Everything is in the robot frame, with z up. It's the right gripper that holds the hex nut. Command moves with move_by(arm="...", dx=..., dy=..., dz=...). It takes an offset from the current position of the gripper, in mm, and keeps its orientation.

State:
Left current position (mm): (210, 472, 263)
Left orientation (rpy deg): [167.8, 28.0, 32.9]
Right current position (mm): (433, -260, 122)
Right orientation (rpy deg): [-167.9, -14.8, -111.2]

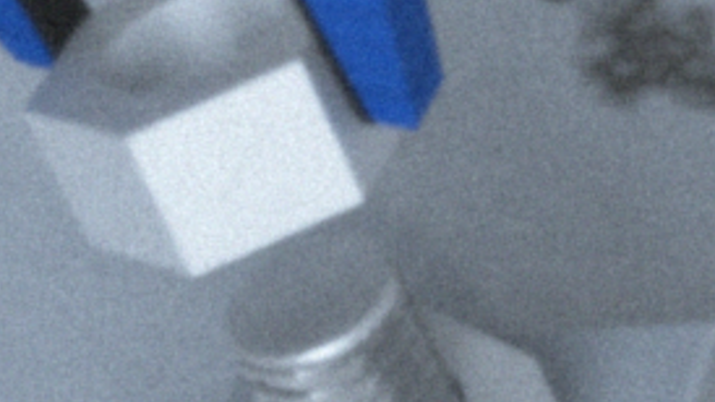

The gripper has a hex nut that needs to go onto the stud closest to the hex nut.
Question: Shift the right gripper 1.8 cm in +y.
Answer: move_by(arm="right", dx=0, dy=18, dz=0)
